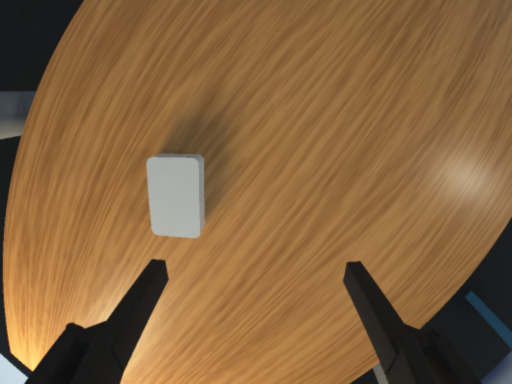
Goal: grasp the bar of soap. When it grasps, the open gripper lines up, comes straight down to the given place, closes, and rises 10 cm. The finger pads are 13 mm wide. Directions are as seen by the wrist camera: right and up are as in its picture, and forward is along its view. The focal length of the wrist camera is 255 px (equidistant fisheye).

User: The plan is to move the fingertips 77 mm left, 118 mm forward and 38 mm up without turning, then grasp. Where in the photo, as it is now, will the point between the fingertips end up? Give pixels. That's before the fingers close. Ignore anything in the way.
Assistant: (178, 196)

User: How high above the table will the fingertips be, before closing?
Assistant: 17 mm

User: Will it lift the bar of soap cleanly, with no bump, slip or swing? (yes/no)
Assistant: yes

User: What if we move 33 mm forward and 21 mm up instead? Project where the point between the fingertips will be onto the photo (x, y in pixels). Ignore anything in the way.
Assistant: (255, 226)

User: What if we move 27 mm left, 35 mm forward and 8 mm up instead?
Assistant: (214, 245)

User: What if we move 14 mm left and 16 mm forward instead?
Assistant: (231, 265)

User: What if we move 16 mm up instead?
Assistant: (256, 244)
